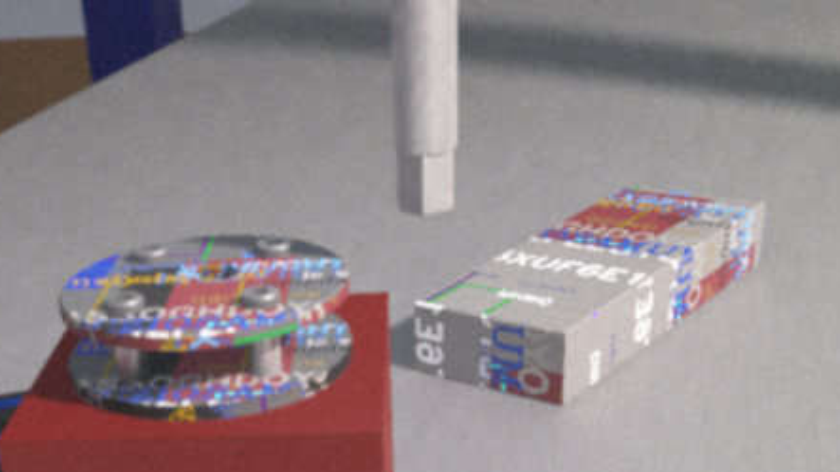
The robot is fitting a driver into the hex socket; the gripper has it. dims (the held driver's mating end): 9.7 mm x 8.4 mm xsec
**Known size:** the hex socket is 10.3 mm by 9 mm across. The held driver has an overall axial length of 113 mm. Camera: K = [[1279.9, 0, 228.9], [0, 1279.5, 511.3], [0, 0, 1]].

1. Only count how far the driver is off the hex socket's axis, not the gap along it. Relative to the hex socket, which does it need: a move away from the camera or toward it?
away
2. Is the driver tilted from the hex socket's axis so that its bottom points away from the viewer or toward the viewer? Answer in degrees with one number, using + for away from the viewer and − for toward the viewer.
2
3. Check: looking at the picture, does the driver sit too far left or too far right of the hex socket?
Too far right
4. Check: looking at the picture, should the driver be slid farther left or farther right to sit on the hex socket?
Farther left
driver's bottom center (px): (425, 208)
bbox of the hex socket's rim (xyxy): [181, 263, 239, 283]
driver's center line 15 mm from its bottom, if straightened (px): (424, 112)
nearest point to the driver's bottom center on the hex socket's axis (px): (205, 221)
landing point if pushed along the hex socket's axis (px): (426, 261)
